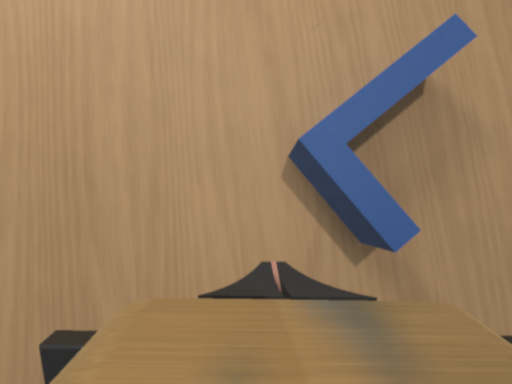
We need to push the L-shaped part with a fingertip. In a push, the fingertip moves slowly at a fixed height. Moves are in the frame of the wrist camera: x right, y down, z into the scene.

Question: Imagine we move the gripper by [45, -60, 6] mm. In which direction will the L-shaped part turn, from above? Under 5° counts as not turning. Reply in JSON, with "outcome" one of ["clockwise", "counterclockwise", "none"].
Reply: {"outcome": "none"}
